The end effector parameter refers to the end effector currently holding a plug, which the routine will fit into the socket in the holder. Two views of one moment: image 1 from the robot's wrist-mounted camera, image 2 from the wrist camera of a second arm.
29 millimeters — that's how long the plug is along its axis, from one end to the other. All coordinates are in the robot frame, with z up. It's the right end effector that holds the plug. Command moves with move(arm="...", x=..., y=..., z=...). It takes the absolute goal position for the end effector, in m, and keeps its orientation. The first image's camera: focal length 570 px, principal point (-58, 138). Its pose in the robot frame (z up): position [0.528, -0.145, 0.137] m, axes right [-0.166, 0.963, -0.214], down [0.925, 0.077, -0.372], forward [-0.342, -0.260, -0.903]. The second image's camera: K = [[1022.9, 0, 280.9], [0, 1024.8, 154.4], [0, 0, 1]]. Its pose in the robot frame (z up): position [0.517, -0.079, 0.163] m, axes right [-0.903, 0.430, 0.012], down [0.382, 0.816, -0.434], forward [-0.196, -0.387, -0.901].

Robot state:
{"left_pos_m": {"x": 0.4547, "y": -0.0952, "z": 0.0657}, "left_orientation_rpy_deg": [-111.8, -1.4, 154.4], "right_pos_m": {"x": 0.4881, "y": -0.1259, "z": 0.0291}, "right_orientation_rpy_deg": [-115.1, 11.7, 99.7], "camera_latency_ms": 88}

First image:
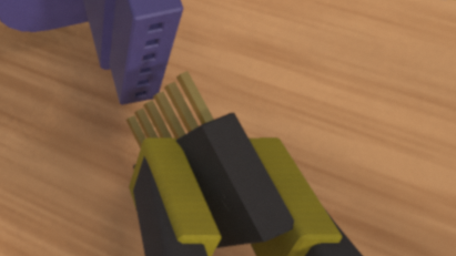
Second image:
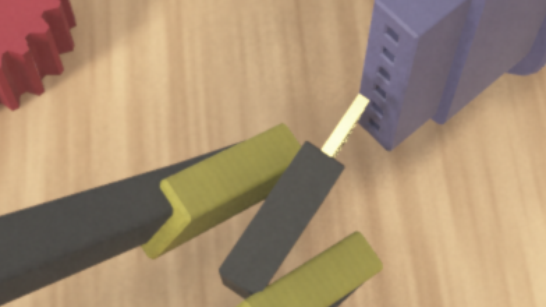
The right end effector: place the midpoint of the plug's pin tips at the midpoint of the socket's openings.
move(arm="right", x=0.4831, y=-0.1275, z=0.0330)
